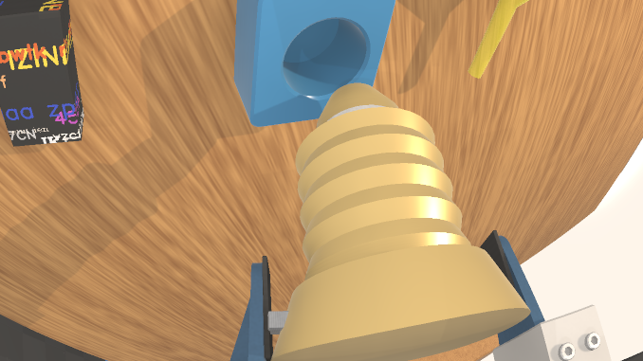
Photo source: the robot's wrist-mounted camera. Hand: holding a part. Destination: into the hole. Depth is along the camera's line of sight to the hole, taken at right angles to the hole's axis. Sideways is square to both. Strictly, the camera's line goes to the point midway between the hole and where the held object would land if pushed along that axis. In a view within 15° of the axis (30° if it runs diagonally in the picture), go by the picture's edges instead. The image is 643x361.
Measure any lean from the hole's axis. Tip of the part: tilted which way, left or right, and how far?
16° to the right
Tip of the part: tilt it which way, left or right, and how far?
16° to the left
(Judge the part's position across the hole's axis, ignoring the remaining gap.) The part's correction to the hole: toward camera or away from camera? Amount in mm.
Toward camera, 13 mm.
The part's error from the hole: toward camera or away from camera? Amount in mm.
Away from camera, 13 mm.
